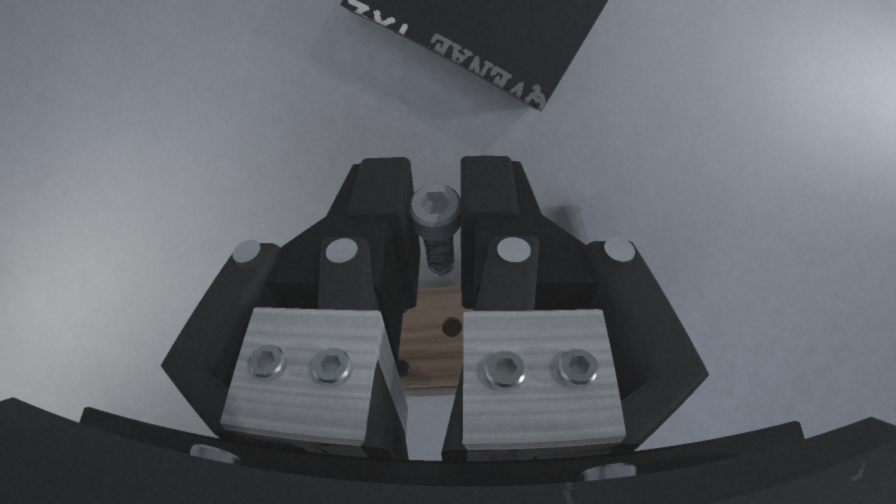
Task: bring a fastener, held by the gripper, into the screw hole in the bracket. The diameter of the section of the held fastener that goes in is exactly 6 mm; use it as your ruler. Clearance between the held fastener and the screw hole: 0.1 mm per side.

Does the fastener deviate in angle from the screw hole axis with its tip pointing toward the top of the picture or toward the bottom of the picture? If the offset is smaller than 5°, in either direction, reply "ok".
Down
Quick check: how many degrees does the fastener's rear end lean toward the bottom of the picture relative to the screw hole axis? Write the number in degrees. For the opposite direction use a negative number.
-7
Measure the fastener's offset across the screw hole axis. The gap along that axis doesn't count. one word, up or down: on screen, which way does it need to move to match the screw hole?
down
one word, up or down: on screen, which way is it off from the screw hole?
up
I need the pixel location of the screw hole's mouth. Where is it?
(451, 326)
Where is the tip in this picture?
(441, 264)
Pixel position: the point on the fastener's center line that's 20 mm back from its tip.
(436, 214)
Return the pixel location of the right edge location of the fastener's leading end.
(454, 264)
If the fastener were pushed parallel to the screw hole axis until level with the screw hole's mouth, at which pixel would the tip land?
(447, 307)
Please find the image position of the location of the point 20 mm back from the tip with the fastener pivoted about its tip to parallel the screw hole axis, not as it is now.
(435, 225)
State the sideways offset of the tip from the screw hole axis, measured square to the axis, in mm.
6.2 mm
